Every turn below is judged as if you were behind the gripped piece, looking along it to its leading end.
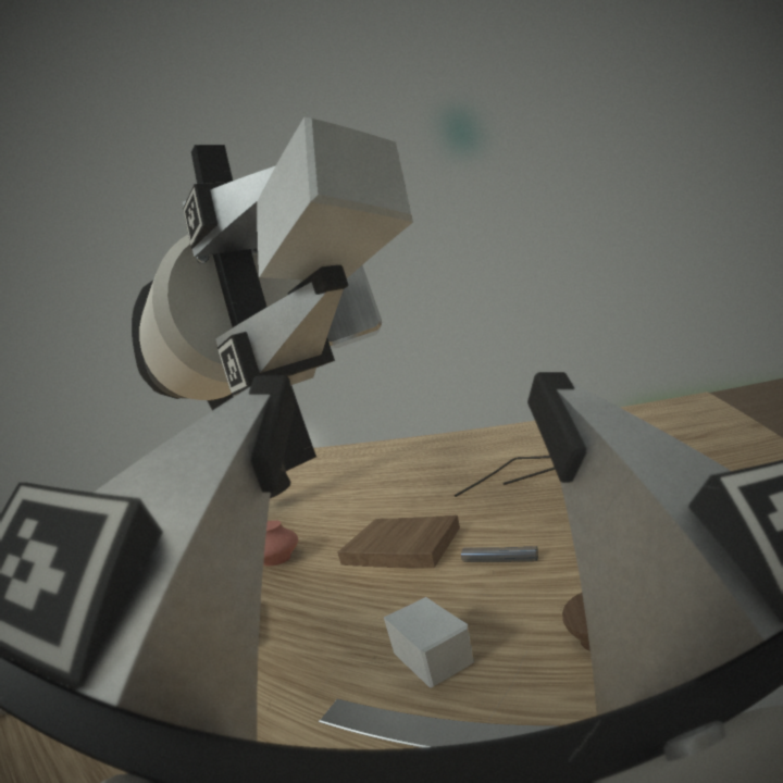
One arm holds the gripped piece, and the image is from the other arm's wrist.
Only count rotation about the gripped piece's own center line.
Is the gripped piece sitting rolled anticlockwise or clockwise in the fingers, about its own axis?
anticlockwise
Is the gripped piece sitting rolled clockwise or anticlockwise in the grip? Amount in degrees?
anticlockwise, 14 degrees
